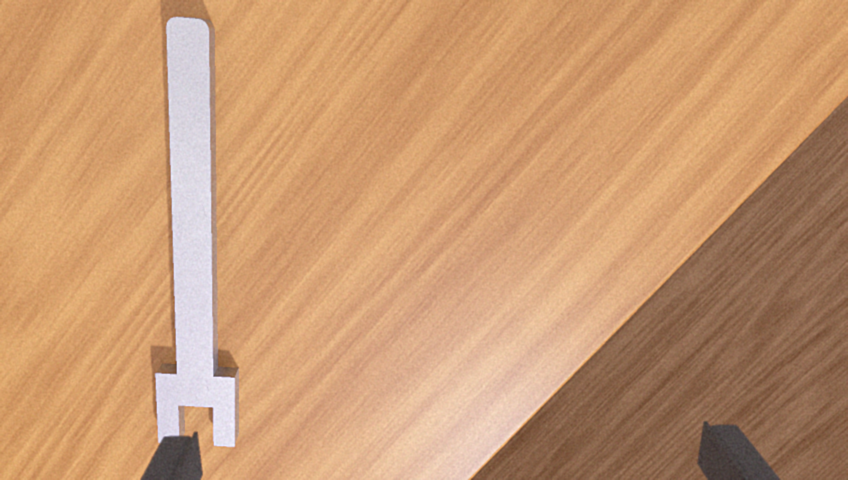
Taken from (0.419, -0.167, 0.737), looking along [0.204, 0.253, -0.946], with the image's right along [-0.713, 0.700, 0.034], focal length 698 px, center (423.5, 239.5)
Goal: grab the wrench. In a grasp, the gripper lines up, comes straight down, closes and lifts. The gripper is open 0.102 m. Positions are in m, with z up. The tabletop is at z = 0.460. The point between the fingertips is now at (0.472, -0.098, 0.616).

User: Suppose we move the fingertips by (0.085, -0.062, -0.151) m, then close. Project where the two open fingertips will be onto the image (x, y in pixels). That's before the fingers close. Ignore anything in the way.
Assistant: (47, 264) and (298, 261)

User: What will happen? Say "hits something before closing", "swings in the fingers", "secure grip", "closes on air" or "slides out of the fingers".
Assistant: secure grip

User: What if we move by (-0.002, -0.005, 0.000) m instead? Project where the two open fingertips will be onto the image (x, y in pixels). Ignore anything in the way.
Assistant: (184, 432) and (690, 422)

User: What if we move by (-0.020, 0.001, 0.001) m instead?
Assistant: (271, 397) and (784, 388)

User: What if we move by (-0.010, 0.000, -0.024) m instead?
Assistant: (256, 361) and (692, 354)

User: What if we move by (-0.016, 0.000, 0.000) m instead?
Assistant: (251, 404) and (761, 395)

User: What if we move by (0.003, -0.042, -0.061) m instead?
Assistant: (133, 229) and (508, 225)
